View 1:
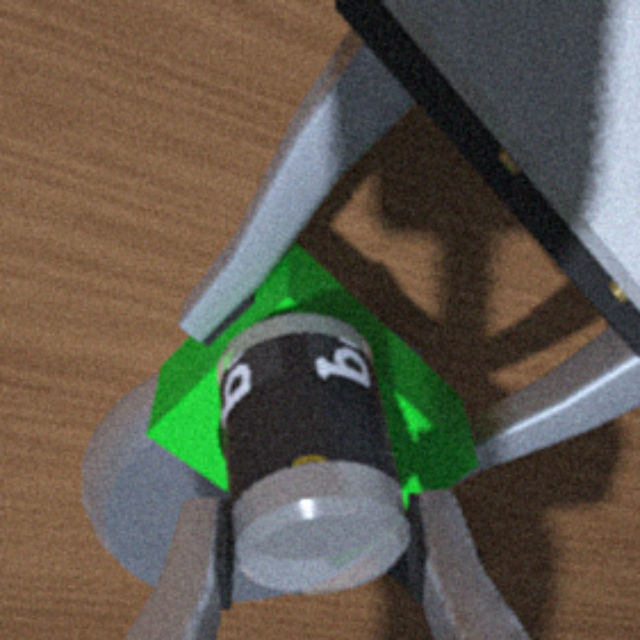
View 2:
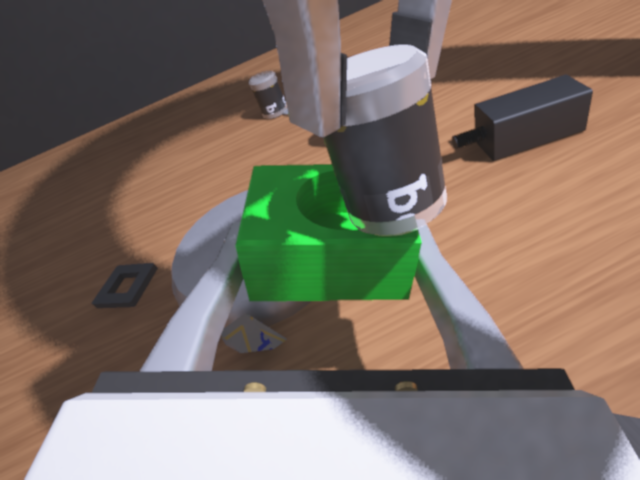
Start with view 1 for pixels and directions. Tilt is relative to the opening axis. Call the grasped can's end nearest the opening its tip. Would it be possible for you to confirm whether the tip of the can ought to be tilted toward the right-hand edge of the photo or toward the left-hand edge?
It ought to be tilted toward the right-hand edge.
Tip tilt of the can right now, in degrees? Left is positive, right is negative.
+7°
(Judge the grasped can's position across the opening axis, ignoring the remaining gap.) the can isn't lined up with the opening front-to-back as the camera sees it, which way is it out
forward, toward the camera
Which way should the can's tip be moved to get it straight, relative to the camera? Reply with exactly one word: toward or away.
away
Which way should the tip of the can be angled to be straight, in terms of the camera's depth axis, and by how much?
Away from the camera, 17°
